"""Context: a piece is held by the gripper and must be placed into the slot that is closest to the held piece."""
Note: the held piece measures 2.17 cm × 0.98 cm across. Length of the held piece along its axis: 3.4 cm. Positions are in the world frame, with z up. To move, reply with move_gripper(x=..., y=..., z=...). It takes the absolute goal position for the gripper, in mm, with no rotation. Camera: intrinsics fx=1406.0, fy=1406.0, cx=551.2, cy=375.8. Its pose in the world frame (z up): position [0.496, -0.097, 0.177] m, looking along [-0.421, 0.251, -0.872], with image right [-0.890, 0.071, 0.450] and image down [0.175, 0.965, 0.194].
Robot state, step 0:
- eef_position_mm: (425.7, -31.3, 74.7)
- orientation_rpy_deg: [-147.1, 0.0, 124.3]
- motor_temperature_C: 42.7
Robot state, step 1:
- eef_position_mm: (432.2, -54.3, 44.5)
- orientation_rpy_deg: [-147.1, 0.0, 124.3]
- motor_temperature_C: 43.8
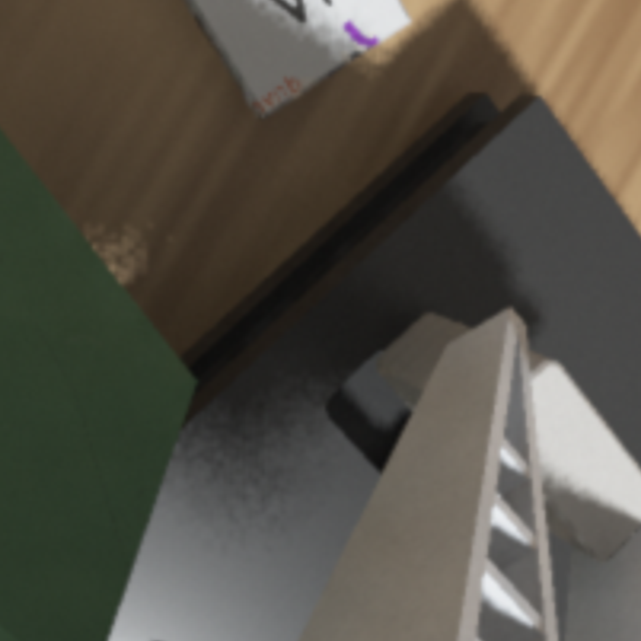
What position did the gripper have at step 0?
(425.7, -31.3, 74.7)
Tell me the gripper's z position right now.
44.5
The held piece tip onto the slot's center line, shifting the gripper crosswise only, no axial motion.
move_gripper(x=437.9, y=-50.0, z=44.5)
